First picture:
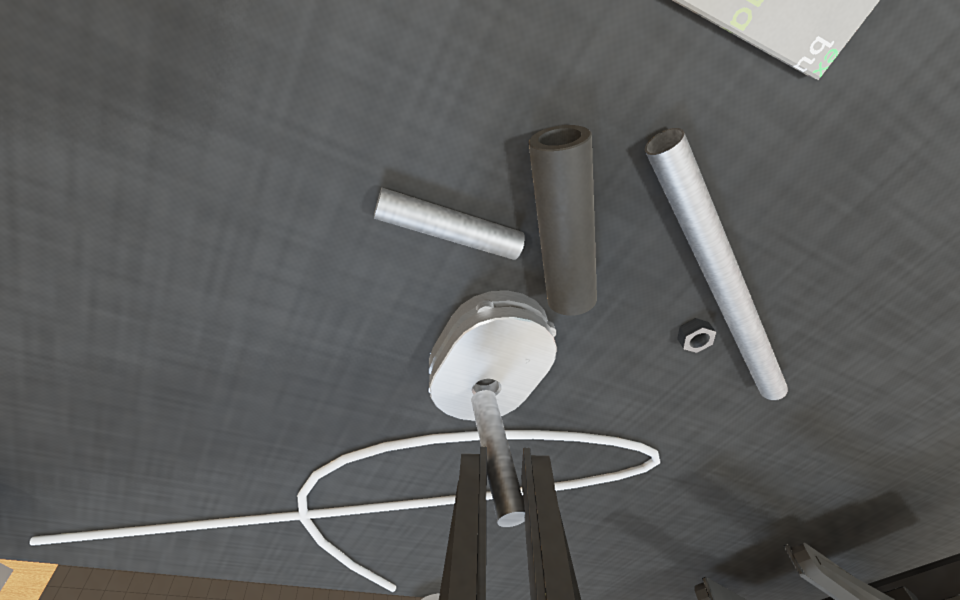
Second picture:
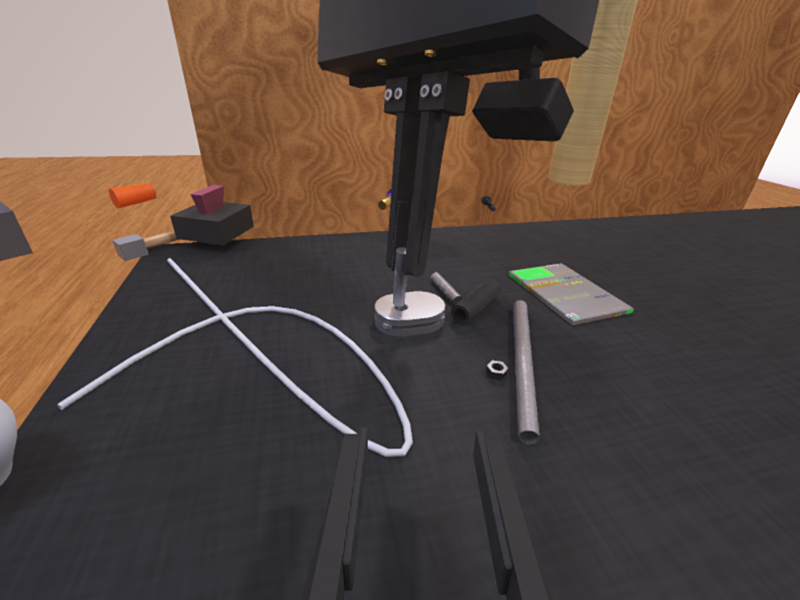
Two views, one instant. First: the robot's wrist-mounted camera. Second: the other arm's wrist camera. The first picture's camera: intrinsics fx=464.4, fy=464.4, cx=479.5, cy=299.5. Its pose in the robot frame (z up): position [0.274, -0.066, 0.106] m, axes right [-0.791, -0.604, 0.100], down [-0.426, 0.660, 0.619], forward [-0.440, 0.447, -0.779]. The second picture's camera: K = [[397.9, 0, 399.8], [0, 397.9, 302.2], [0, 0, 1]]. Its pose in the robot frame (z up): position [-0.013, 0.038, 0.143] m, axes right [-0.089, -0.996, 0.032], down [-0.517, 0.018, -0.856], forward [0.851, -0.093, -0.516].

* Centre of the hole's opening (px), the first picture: [486, 388]
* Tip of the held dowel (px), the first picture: [483, 398]
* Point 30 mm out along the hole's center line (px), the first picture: [499, 479]
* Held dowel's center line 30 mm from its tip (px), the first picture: [506, 492]
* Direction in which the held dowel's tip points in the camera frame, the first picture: [-0.19, -0.64, 0.75]
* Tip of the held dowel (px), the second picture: [398, 302]
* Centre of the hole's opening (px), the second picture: [401, 306]
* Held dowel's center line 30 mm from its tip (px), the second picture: [401, 261]
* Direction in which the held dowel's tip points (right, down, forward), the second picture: [-0.06, 0.80, 0.59]
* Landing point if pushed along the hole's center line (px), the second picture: [398, 306]
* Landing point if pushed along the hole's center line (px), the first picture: [482, 391]
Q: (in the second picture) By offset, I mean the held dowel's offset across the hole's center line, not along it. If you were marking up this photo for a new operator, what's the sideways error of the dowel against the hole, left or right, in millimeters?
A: Left, 2 mm
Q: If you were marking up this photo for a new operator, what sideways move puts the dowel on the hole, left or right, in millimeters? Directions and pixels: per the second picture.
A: Right, 2 mm
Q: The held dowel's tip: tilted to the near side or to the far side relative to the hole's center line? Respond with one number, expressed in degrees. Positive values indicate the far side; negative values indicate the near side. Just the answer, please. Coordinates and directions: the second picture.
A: +5
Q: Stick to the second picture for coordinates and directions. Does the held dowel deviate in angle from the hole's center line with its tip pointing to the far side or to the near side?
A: Far side
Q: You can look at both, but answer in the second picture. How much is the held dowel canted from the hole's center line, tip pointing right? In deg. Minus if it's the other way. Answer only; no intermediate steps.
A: -2
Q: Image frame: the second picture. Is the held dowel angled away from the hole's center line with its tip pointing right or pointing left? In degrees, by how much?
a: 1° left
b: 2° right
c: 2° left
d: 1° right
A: c
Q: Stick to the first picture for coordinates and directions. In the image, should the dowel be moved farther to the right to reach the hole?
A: Yes
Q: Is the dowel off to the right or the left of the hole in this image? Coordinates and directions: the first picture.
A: The left
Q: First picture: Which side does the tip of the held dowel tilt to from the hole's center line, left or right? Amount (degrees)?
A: Left, 5°
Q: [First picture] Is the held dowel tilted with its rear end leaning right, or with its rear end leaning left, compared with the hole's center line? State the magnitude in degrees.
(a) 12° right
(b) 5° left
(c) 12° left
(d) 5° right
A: d
